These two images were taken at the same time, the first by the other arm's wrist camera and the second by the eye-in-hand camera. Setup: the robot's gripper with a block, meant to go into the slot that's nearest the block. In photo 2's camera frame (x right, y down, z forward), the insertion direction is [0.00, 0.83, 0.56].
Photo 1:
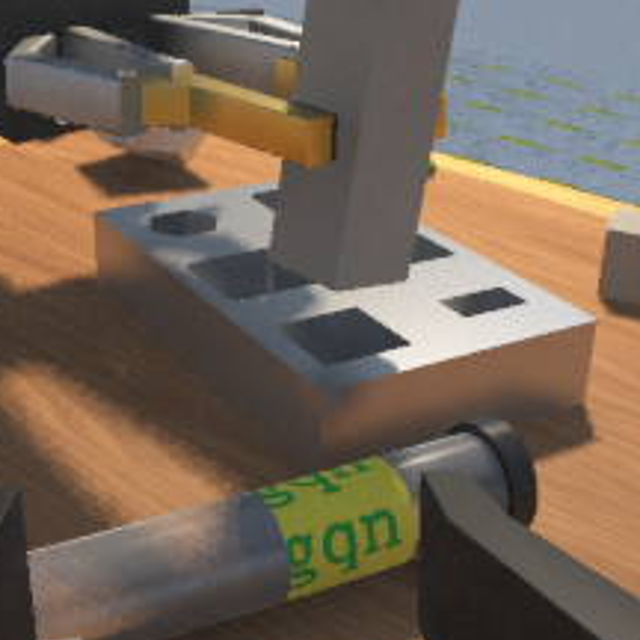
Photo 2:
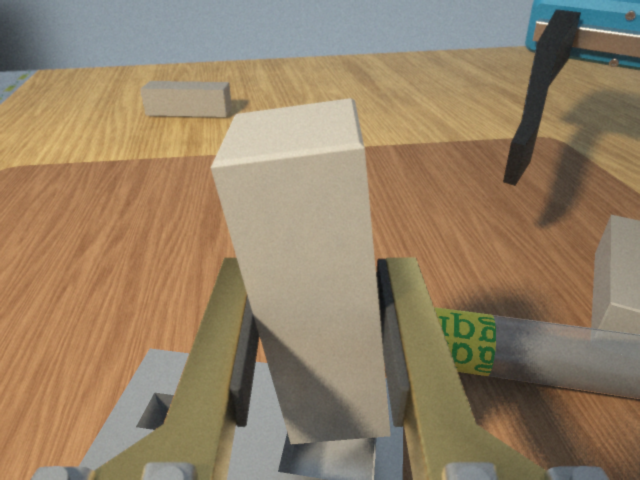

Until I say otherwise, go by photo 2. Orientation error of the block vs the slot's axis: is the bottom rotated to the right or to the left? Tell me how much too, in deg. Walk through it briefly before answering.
Bottom at (339, 400)
50 mm back along its center line: (311, 245)
If it were straight, that would be at (344, 245)
The difference has a component of 33.4 px to the left
At about 4.86 px/mm, that's 33.4 / 4.86 = 6.9 mm
Its top leans asin(6.9 / 50) = 8° that way, so its bottom points to the right
Final answer: right, 8°
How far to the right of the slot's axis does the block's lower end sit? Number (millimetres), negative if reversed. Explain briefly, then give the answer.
Bottom at (339, 400), slot at (331, 435)
Gap along the axis ≈ 17.3 mm
Pushed straight in, it lands at (337, 438)
Its miss has a component of 6.2 px to the right
Scale that way ≈ 3.49 px/mm
Offset = 6.2 / 3.49 = 1.8 mm
Final answer: 1.8
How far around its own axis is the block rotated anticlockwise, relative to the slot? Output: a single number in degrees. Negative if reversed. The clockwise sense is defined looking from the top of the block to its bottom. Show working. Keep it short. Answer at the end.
Across its bottom, its midline runs from (296, 403) to (382, 396)
Matched to the slot, that would run from (297, 398) to (382, 402)
So it's rolled about 9° anticlockwise
Final answer: 9
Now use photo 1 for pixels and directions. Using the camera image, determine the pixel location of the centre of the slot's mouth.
(342, 334)
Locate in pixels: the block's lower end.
(337, 271)
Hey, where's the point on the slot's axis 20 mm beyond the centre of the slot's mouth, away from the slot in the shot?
(345, 260)
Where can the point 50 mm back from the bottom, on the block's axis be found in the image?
(370, 69)
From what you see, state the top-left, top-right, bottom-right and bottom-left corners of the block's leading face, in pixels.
(271, 260), (340, 252), (403, 282), (334, 292)
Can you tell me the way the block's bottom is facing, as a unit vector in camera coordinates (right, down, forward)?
[-0.15, 0.89, 0.43]
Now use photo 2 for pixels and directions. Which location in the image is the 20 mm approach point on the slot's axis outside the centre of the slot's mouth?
(332, 390)
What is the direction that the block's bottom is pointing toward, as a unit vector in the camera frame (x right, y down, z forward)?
[0.14, 0.83, 0.55]
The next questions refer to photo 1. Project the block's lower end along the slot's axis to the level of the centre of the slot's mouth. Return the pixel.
(334, 335)
